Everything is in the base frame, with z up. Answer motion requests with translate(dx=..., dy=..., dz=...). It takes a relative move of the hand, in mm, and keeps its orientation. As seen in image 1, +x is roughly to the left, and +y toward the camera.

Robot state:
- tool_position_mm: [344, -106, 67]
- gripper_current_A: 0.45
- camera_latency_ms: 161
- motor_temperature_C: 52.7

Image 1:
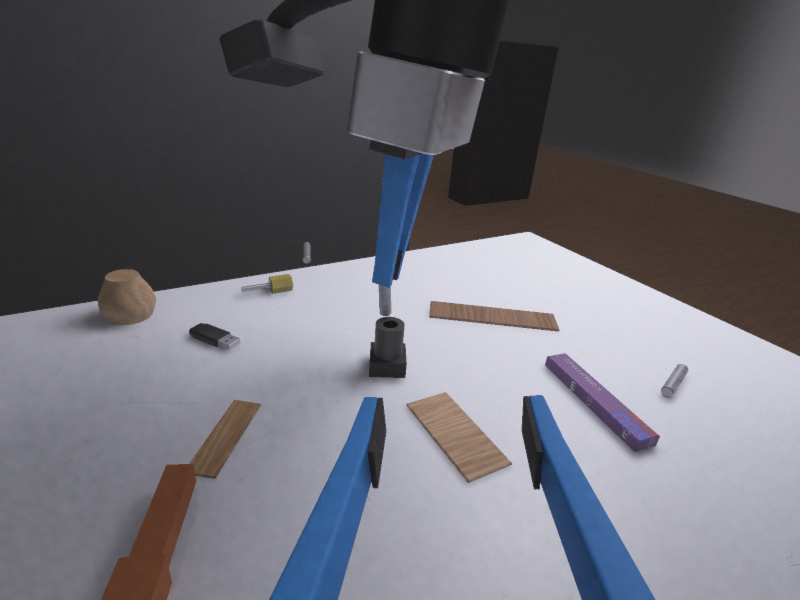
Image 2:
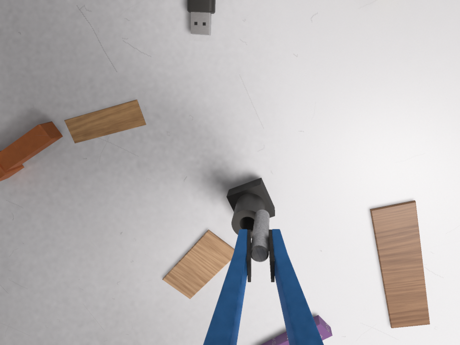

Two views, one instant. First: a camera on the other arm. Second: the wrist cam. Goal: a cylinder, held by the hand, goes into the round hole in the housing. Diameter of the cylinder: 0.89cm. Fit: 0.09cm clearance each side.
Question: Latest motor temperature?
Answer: 52.7 C
